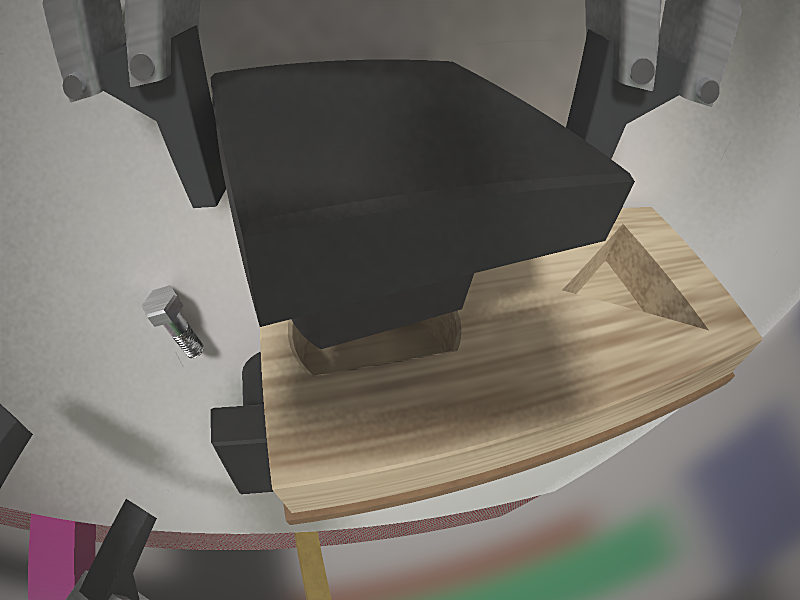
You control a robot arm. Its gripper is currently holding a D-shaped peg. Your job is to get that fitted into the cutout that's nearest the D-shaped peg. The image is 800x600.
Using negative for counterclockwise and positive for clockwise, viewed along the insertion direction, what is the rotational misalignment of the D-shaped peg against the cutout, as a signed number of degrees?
-11°
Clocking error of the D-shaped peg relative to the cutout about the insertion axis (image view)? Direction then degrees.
CCW 11 deg
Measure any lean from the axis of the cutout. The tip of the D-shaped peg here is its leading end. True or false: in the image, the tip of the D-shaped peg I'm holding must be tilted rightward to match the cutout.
True
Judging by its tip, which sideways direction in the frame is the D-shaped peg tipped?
Left
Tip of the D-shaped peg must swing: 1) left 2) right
2
